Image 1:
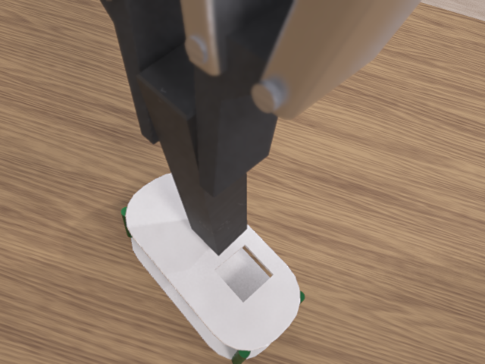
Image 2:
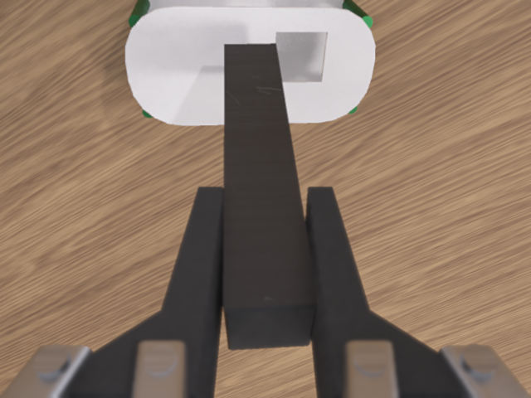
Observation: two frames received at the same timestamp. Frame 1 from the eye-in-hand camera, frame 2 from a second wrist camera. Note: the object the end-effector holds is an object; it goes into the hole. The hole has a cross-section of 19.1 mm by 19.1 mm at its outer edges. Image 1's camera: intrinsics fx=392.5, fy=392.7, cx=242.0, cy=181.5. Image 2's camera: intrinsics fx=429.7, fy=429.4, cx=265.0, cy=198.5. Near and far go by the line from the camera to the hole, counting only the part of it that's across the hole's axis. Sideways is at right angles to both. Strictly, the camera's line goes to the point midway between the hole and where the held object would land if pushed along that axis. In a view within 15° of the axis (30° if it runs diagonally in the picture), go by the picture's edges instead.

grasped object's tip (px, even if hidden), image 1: (219, 229)
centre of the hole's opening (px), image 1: (244, 272)
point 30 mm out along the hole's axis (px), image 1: (255, 246)
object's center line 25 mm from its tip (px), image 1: (215, 206)
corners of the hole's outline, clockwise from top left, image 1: (214, 269), (245, 244), (273, 274), (243, 302)
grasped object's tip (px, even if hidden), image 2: (250, 66)
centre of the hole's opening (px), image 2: (299, 58)
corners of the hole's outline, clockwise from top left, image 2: (275, 31), (327, 31), (321, 82), (273, 82)
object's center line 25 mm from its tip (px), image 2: (253, 108)
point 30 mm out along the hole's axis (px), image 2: (316, 91)
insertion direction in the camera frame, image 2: [-0.11, -0.61, 0.78]
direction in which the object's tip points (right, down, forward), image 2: [-0.06, -0.74, 0.67]
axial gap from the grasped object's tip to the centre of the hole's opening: 11 mm
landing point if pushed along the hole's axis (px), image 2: (247, 55)
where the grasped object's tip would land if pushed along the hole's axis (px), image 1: (217, 239)

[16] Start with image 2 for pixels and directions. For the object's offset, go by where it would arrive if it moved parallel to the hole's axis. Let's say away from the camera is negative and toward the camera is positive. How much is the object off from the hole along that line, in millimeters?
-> +9 mm

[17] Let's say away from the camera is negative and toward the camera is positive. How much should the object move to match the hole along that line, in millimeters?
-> -9 mm

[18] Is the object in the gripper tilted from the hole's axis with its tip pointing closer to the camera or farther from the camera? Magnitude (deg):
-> 8° closer

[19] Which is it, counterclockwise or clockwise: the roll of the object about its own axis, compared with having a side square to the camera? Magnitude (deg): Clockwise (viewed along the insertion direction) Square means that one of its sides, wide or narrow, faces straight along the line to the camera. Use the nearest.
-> 3° clockwise

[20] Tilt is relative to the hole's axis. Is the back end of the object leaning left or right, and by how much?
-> Left, 6°

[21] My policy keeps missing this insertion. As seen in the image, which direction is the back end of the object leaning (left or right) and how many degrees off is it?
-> Left, 6 degrees

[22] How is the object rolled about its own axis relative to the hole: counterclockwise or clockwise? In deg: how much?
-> 2° counterclockwise

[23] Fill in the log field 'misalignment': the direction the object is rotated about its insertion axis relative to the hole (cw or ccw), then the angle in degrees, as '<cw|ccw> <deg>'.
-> ccw 2

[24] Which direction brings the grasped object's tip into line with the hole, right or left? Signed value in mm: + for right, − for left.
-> +18

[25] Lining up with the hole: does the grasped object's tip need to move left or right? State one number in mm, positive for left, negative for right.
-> -18

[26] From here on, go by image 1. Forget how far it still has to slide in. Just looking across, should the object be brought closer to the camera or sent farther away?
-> closer
